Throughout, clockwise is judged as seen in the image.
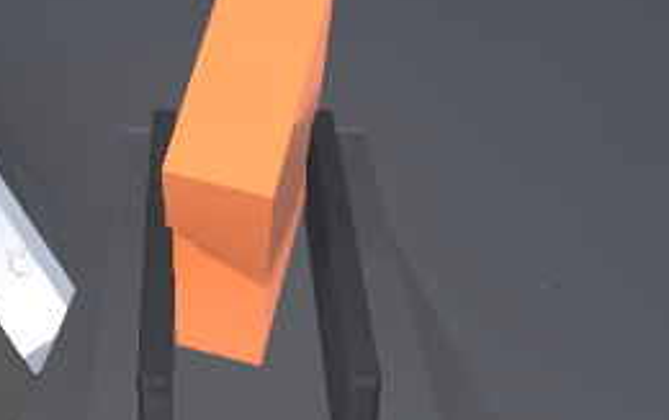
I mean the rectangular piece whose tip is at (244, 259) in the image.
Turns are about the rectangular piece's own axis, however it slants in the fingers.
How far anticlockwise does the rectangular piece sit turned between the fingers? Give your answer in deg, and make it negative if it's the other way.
-16
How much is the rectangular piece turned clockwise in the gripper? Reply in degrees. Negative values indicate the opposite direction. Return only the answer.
+16
